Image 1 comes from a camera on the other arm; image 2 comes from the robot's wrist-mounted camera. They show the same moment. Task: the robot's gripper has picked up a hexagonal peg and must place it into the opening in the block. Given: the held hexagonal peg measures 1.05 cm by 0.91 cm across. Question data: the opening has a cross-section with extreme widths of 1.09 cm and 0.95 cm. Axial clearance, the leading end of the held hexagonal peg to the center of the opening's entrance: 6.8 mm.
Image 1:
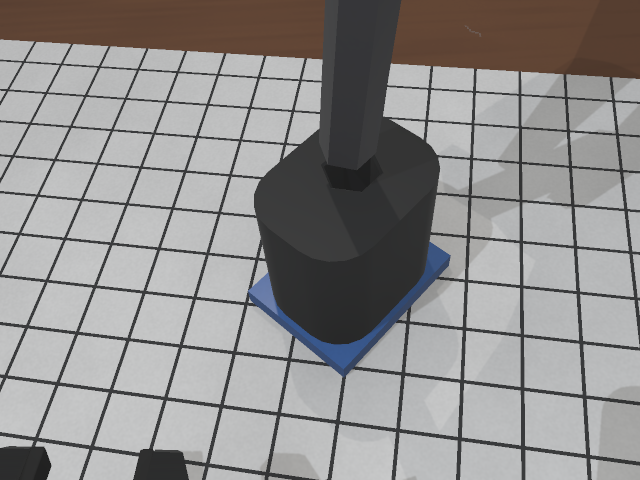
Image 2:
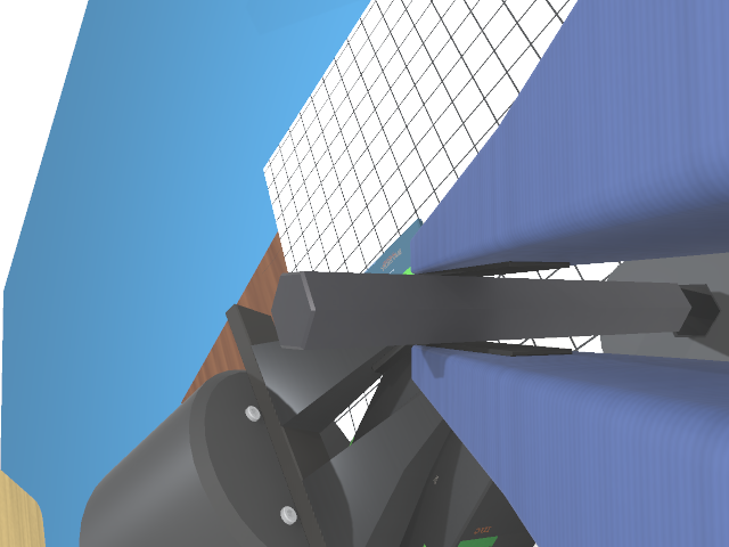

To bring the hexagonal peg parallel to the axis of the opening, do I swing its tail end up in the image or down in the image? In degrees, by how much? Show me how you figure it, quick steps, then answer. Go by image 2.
Tip at [665, 307]
50 mm back along its center line: [480, 308]
If it were straight, that would be at [482, 271]
The difference has a component of 37.1 px down in the image
At about 6.8 px/mm, that's 37.1 / 6.8 = 5.5 mm
Its tail end leans asin(5.5 / 50) = 6° that way, so its tip points up in the image
Answer: up, 6°

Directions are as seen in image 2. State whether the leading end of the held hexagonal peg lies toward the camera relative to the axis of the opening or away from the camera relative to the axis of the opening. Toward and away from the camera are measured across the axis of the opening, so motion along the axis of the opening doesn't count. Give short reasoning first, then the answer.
Image 2: tip at [665, 307], opening at [690, 310]
Image 1: tip at [347, 148], opening at [351, 168]
Let g be the gap along the axis, d the offset away from image 2's camera, and s the offset downward in image 2
s ≈ 0.3 mm
In image 2 it looks 4.3 mm out along the axis: 0.47 g + 0.88 d = 4.3
In image 1 it looks 3.7 mm out along the axis: 0.64 g - 0.46 d - 0.61 s = 3.7
Solving: g = 6.9 mm, d = 1.2 mm
Answer: away

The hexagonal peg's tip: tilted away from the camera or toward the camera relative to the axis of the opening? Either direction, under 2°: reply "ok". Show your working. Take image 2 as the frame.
If it were straight, the hexagonal peg would be seen about 30° from end-on
It's seen about 30° from end-on
Its tail end leans 30 - 30 = 0°
Answer: ok

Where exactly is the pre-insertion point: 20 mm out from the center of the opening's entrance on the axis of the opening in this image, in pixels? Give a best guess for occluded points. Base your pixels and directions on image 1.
[350, 90]

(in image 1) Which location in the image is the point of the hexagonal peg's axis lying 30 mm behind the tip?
[360, 19]

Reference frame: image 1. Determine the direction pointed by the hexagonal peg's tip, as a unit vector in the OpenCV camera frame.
[-0.02, 0.49, 0.87]

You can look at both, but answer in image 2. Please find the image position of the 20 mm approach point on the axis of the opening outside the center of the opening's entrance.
[632, 299]

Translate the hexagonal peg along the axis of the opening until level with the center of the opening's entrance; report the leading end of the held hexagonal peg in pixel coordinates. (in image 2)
[684, 311]

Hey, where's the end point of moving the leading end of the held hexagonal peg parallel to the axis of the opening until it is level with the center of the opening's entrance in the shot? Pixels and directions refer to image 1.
[347, 172]

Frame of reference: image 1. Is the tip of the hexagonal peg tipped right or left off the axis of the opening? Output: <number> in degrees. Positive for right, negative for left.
-5
